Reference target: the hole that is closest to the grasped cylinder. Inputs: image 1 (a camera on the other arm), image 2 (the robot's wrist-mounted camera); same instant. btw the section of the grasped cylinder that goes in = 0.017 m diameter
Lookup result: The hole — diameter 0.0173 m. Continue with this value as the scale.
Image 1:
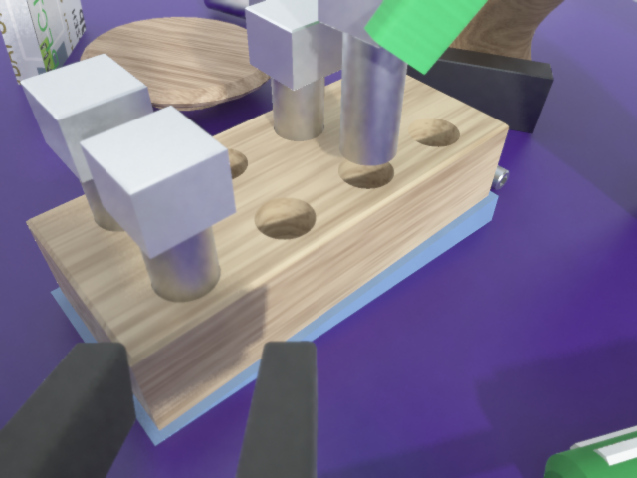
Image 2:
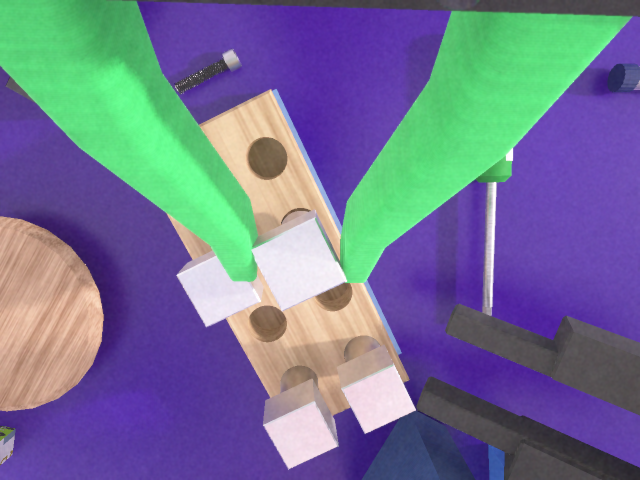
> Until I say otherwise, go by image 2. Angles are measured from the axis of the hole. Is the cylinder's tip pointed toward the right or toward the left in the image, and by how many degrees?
Toward the right, 2°
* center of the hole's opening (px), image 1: (366, 170)
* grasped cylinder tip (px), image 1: (368, 149)
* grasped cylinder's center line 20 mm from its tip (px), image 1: (372, 86)
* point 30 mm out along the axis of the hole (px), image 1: (374, 81)
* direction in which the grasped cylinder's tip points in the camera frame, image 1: [0.00, 0.73, 0.68]
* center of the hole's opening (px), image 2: (300, 228)
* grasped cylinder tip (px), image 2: (301, 231)
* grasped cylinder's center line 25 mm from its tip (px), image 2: (300, 244)
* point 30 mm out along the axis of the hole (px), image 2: (302, 242)
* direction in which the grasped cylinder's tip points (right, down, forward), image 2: [-0.03, -0.21, 0.98]
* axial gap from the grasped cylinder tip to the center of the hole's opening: 8.1 mm
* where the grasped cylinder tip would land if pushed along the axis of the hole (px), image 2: (300, 228)
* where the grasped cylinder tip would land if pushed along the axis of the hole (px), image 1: (366, 170)

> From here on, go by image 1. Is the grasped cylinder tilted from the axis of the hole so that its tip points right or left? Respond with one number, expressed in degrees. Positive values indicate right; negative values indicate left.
1

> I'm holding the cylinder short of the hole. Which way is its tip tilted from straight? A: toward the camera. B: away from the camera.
A

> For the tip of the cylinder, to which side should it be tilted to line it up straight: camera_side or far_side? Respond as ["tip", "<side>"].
["tip", "far_side"]
